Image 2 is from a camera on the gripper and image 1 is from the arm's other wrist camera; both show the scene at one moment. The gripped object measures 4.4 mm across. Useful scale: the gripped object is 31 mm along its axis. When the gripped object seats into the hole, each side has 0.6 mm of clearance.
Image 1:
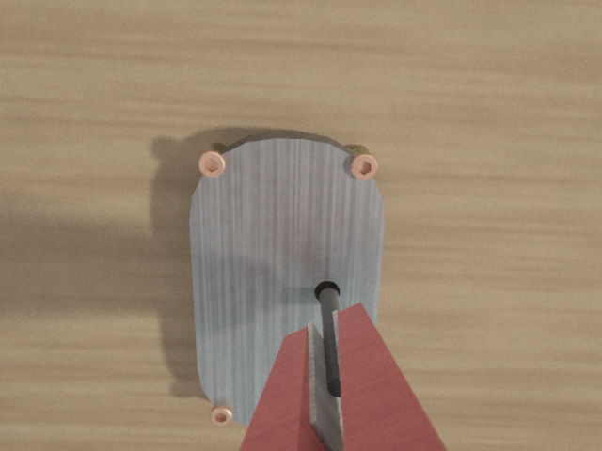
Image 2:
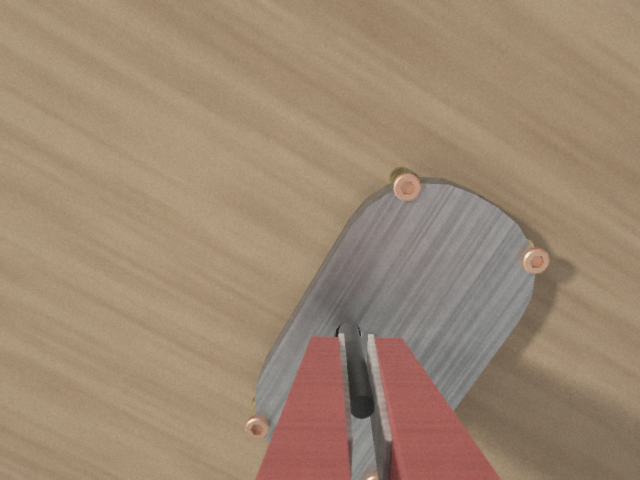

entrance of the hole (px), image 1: (327, 292)
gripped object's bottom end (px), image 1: (328, 296)
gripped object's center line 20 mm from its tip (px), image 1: (335, 348)
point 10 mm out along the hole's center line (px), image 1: (329, 314)
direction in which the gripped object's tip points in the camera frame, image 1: [-0.01, -0.40, 0.91]
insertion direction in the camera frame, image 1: [-0.02, -0.36, 0.93]
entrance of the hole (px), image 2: (348, 335)
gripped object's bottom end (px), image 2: (348, 331)
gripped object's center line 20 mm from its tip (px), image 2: (356, 374)
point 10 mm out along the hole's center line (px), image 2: (350, 357)
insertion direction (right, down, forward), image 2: [0.00, -0.29, 0.96]
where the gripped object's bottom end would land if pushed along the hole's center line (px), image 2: (348, 331)
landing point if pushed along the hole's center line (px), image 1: (328, 295)

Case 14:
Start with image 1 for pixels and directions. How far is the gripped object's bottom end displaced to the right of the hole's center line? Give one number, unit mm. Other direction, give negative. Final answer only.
0.3

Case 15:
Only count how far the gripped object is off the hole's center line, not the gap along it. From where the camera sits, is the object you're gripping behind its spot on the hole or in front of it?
Behind

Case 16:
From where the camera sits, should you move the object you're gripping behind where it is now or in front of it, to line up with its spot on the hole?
In front

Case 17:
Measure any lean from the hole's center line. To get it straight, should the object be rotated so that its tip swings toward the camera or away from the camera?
Away from the camera

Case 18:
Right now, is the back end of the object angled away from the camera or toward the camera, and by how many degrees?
Away from the camera, 3 degrees

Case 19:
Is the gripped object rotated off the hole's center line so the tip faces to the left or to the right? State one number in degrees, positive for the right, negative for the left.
0

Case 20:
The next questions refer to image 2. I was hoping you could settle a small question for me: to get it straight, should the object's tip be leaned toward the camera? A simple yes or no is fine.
Yes
